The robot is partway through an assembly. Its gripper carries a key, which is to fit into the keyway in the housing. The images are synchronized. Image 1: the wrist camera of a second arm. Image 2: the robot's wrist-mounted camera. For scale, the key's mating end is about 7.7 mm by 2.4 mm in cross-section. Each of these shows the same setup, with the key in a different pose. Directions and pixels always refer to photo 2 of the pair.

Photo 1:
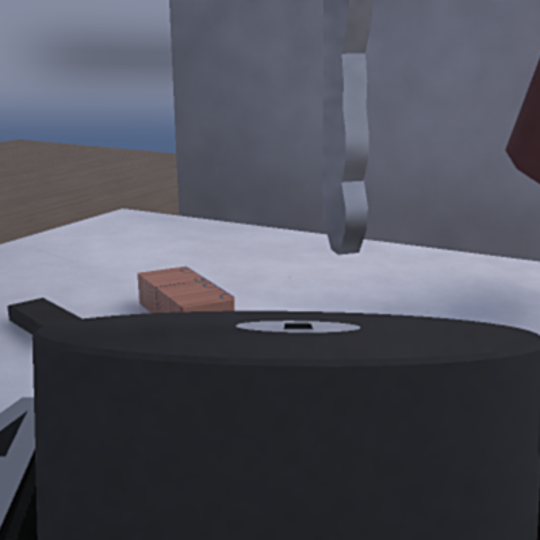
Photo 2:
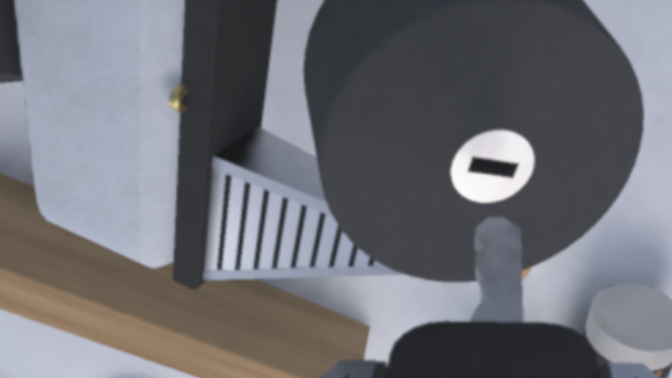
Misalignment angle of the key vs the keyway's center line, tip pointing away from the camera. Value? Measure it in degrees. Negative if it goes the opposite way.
12

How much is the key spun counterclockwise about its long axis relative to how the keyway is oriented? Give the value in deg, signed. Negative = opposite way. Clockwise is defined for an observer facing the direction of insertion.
17

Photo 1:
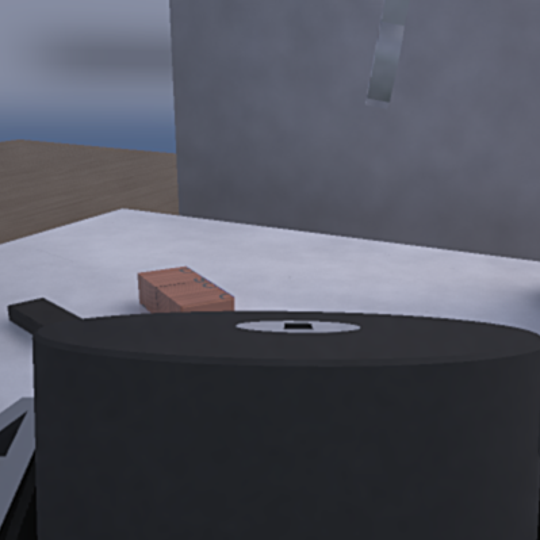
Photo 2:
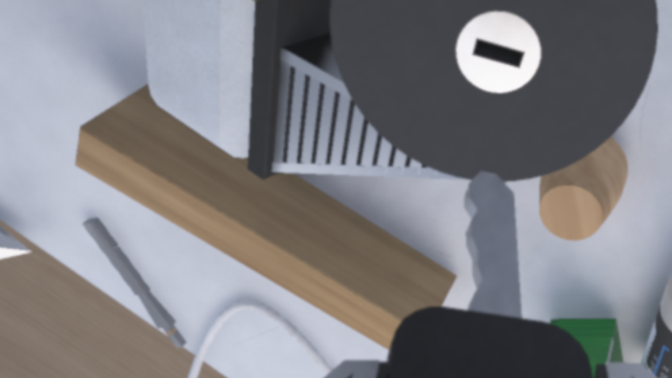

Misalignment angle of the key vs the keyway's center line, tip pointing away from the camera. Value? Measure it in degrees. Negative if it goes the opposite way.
-11

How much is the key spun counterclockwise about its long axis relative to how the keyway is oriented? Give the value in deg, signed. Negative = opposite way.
-2

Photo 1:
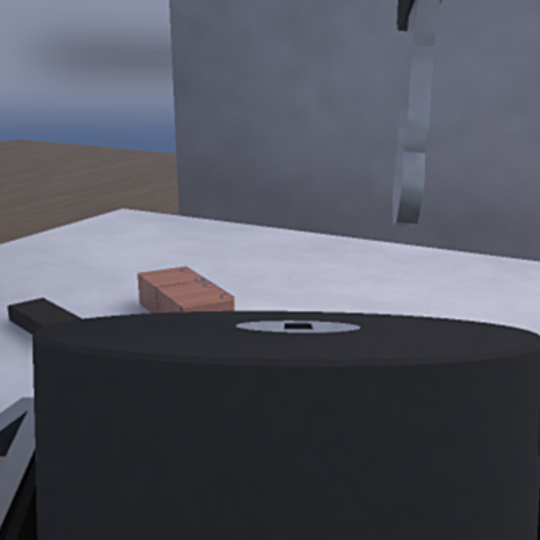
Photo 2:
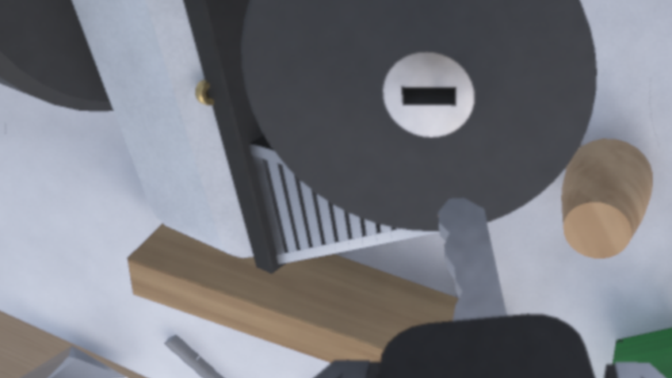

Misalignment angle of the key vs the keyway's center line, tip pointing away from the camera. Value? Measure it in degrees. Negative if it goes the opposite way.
-4

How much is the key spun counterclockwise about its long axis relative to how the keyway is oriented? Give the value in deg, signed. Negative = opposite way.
0

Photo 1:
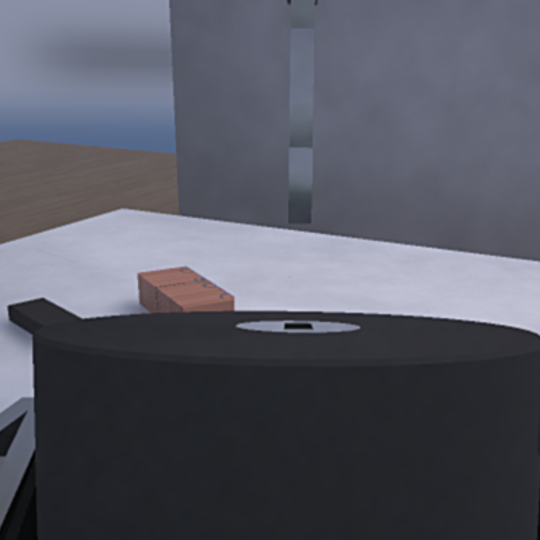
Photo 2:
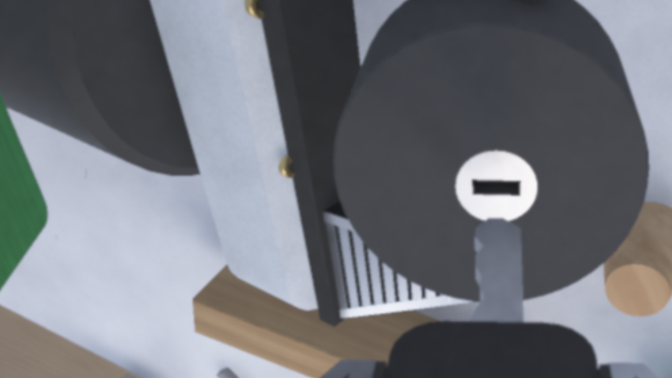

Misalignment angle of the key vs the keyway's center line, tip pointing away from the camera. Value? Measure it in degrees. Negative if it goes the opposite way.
0

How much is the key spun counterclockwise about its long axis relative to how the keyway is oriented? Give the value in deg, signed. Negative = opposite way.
0

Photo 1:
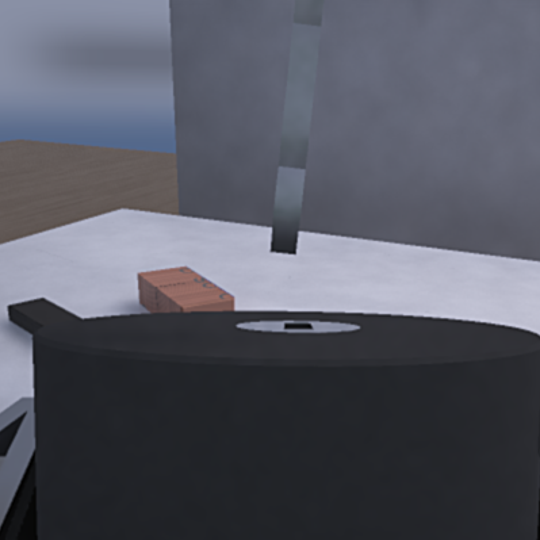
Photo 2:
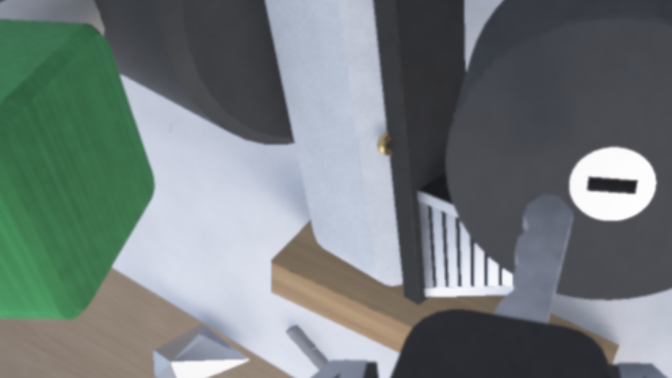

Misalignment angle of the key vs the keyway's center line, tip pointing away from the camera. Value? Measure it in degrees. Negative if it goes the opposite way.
-5

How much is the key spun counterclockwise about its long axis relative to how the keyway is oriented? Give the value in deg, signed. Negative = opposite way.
0
